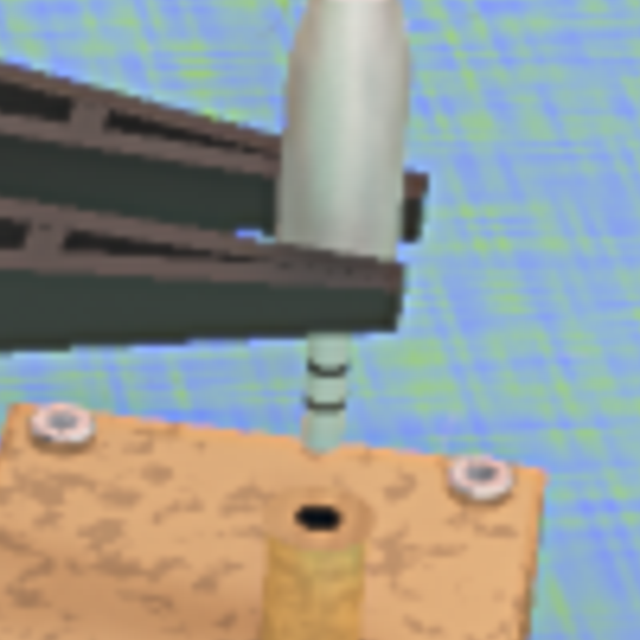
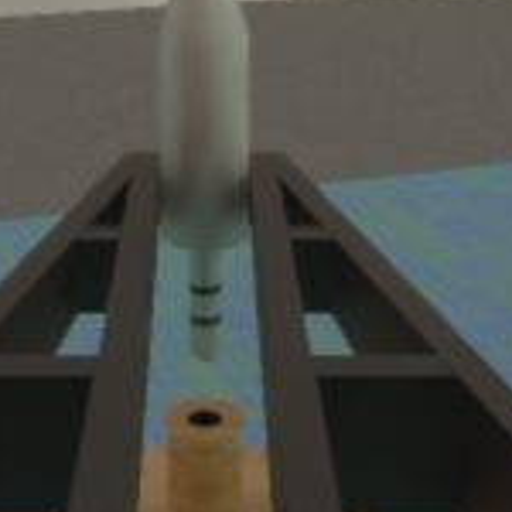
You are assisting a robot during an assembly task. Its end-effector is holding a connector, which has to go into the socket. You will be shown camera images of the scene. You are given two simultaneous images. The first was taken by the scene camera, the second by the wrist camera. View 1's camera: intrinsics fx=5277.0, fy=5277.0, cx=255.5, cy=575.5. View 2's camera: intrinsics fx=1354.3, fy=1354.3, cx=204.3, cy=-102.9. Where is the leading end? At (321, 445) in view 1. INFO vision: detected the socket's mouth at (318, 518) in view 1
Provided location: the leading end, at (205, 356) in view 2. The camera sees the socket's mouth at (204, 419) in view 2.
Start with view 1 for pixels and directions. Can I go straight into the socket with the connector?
Yes. It's lined up and straight, so guide it straight in.
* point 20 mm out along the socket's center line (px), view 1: (333, 314)
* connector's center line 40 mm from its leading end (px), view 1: (353, 15)
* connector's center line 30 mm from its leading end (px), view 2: (204, 91)
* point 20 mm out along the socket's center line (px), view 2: (204, 246)
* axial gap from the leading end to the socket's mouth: 7.4 mm
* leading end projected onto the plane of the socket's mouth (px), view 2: (205, 420)
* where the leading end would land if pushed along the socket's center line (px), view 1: (316, 519)
